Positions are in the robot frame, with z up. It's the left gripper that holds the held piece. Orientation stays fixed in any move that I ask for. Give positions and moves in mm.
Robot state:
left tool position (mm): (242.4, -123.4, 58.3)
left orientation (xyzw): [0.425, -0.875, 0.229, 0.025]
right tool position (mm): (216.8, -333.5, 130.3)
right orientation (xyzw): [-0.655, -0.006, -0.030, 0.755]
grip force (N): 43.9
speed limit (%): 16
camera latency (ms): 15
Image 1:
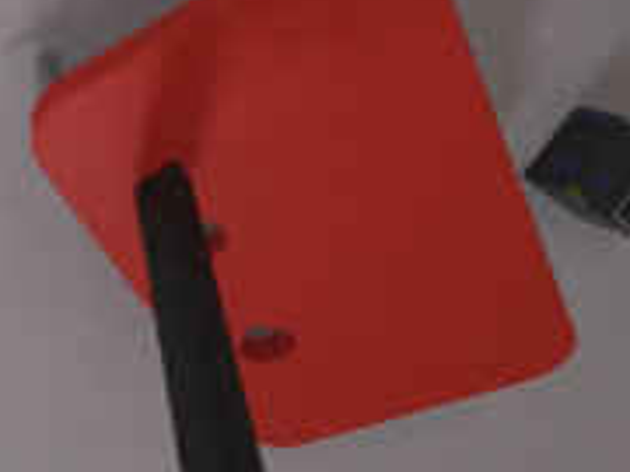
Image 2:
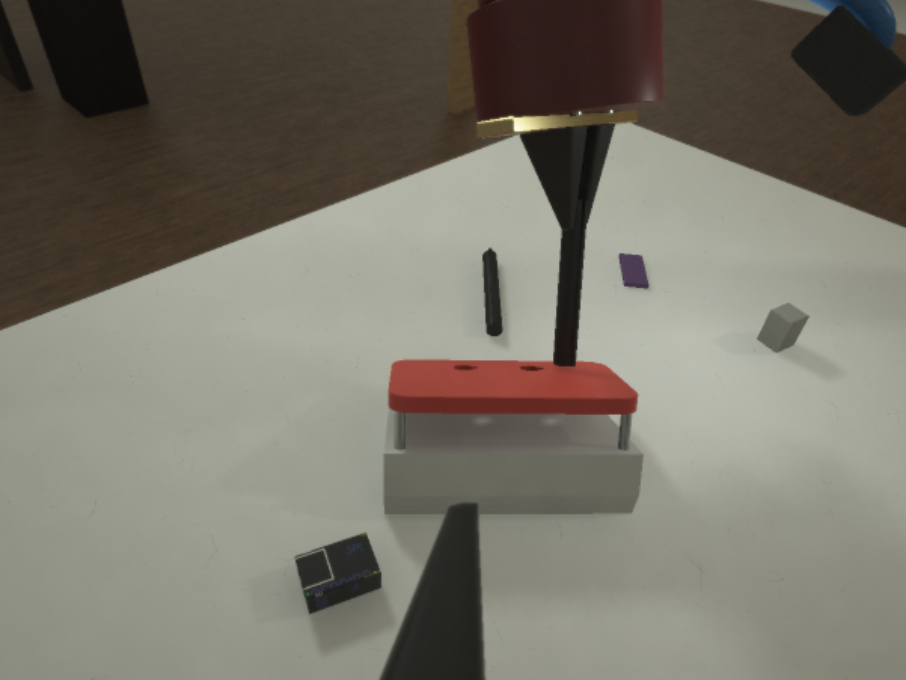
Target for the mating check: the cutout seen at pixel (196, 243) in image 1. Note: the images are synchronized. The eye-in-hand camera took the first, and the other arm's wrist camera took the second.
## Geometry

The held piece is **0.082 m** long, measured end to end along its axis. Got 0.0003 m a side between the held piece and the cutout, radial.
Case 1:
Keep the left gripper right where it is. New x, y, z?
(242.4, -123.4, 58.3)
